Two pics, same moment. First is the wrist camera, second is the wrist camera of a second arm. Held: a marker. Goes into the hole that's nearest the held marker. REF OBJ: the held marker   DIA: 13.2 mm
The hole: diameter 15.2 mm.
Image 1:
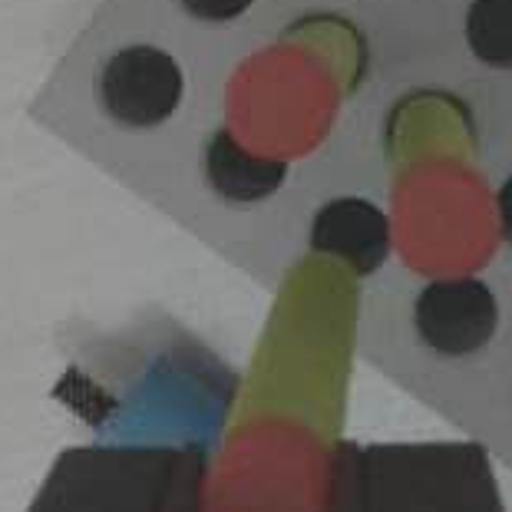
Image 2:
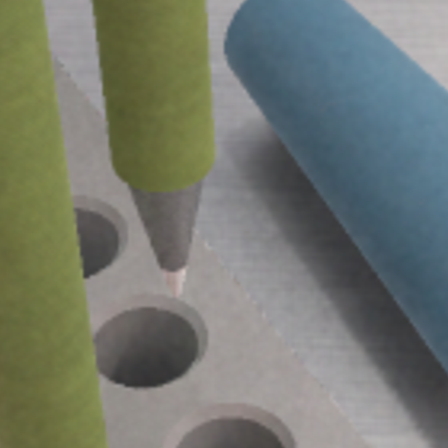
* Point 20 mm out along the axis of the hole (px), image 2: (132, 239)
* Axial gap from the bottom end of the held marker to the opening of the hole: 8.2 mm
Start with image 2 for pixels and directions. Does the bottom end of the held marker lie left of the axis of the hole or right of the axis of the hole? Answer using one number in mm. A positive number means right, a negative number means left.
5.0
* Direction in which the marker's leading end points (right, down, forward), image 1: [0.09, -0.09, 0.99]
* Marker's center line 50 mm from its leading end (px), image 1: (312, 321)
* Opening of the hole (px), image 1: (351, 239)
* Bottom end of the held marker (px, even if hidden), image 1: (327, 263)
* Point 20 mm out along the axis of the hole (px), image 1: (347, 257)
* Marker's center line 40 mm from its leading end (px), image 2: (155, 65)
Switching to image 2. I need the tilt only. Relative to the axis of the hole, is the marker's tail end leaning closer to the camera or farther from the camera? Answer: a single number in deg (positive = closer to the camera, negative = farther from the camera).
0
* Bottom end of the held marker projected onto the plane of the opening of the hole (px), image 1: (329, 255)
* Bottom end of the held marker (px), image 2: (175, 293)
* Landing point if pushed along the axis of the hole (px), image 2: (179, 333)
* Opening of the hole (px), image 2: (144, 340)
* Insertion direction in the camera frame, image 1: [0.09, -0.09, 0.99]
